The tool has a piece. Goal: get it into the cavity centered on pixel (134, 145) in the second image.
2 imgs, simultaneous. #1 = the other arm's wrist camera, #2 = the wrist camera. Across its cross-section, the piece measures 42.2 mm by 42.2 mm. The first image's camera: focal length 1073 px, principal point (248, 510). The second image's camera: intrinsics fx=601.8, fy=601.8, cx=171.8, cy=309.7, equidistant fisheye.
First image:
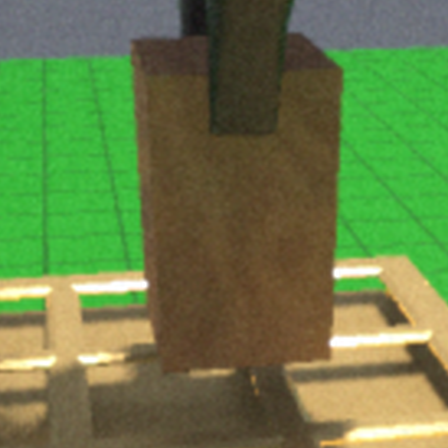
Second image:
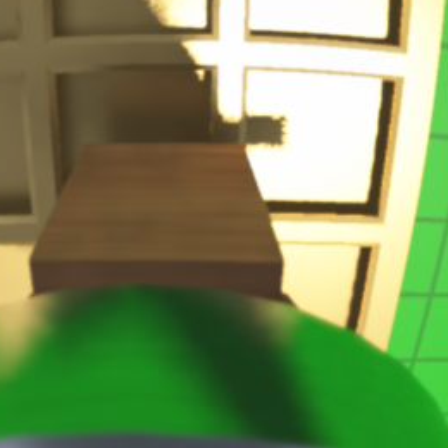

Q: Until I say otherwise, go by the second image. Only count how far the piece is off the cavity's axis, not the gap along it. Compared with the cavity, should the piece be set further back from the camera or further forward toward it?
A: Further forward
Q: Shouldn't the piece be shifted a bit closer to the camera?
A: Yes
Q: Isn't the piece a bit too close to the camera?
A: No
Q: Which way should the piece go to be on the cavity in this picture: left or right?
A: left
